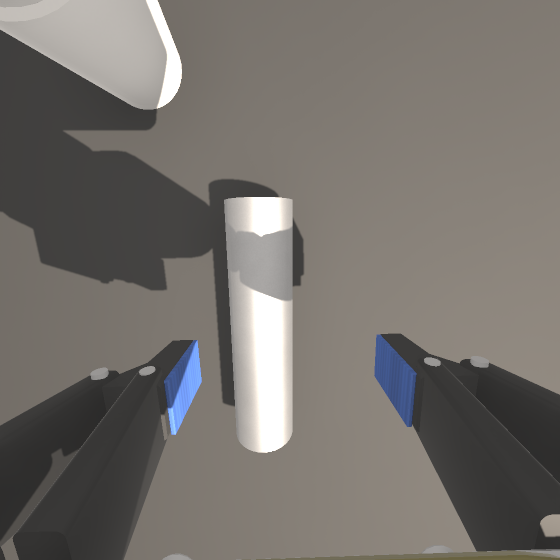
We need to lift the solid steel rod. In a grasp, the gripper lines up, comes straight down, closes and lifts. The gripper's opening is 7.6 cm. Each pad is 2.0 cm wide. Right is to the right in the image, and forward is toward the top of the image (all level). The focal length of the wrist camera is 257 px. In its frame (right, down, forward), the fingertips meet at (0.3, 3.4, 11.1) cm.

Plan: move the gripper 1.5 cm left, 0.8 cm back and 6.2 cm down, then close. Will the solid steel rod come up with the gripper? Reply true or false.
true
